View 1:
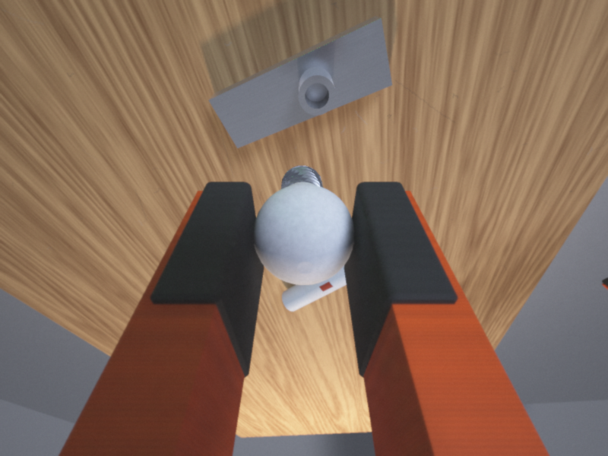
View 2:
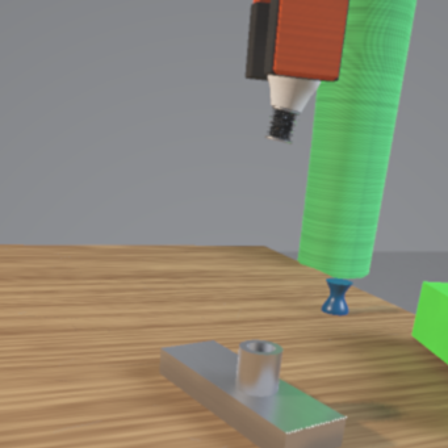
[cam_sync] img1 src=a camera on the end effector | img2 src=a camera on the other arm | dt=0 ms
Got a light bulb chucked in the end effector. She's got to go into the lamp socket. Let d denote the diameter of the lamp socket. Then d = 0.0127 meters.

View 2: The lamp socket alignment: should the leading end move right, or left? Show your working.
Leading end at [278, 140], lamp socket at [261, 347]
Gap along the axis ≈ 85.4 mm
Pushed straight in, it lands at [257, 341]
Its miss has a component of 4.6 px left
Scale that way ≈ 2.2 px/mm
Offset = 4.6 / 2.2 = 2.1 mm
So: Right
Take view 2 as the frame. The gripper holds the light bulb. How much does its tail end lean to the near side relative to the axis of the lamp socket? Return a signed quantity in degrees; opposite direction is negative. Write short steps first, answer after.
If it were straight, the light bulb would be seen about 89° from end-on
It's seen about 90° from end-on
Its tail end leans 90 - 89 = 1° to the far side, so its leading end points to the near side
So: -1
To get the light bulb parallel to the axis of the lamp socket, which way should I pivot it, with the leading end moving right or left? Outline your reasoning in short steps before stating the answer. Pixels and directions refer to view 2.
Leading end at [278, 140]
20 mm back along its center line: [291, 86]
If it were straight, that would be at [284, 85]
The difference has a component of 7.3 px right
At about 2.57 px/mm, that's 7.3 / 2.57 = 2.8 mm
Its tail end leans asin(2.8 / 20) = 8° that way, so its leading end points left
So: Right
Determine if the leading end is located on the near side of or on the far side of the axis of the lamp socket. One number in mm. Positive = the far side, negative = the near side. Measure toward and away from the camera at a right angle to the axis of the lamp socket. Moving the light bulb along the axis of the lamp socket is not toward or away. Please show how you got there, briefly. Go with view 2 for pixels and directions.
View 2: leading end at [278, 140], lamp socket at [261, 347]
View 1: leading end at [301, 184], lamp socket at [317, 96]
Let g be the gap along the axis, d the offset away from view 2's camera, and s the offset to the right in view 2
s ≈ -2.1 mm
In view 2 it looks 82.9 mm out along the axis: 0.94 g + 0.33 d = 82.9
In view 1 it looks -7.4 mm across the axis (right is positive): -0.9 d + 0.44 s = -7.4
Solving: g = 85.7 mm, d = 7.2 mm
So: +7.2
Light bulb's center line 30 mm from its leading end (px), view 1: [304, 248]
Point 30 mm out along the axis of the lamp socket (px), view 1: [319, 116]
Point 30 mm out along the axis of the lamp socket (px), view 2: [268, 281]
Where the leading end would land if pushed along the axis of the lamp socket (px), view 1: [302, 96]
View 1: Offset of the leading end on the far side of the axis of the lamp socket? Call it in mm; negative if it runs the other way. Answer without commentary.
-0.7
